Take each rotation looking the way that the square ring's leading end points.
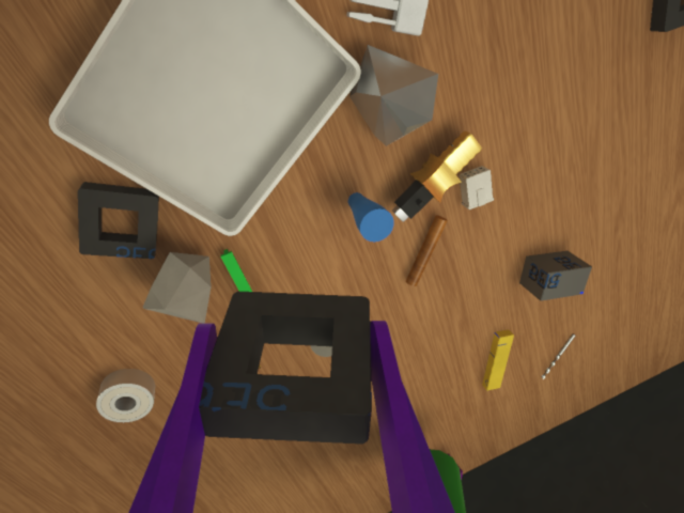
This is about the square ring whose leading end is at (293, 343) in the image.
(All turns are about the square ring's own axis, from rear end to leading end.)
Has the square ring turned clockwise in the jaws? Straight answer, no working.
No
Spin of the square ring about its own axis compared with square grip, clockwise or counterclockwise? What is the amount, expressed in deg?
Counterclockwise, 6.9 deg
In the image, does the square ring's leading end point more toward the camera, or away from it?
Toward
